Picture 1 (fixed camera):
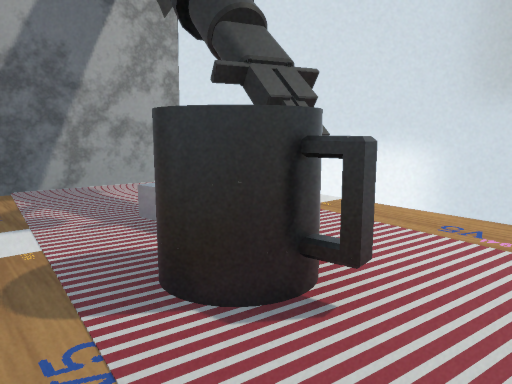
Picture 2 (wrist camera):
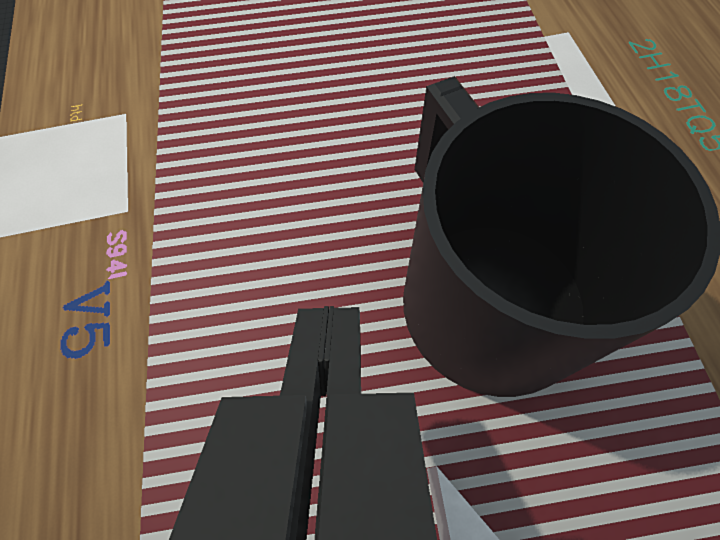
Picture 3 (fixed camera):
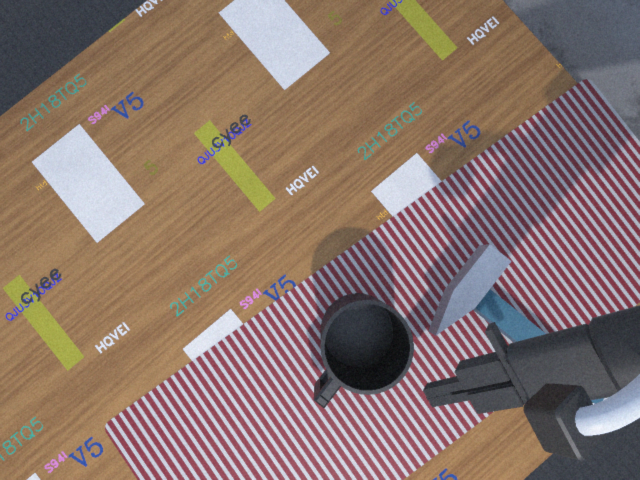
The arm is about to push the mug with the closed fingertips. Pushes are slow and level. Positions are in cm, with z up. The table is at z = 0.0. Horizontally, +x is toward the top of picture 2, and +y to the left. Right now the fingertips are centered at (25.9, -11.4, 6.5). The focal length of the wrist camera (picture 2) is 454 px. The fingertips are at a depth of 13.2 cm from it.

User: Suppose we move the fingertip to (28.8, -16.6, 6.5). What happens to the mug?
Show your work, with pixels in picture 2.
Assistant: The push goes from (330, 322) to (497, 232).
In picture 2, it goes mostly right.
The center of mass is at (508, 258). Projected to the push's height, it's at (534, 216).
The push's line passes through the center of mass.
Pushing right, through the center of mass, slides it with almost no turn.
Answer: It slides along with almost no turn.

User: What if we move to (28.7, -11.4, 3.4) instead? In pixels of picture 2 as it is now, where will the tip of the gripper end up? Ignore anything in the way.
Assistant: (338, 278)

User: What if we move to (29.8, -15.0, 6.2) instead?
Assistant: (441, 212)

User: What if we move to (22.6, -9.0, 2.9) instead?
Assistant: (264, 452)

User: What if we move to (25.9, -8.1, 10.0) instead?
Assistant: (167, 272)
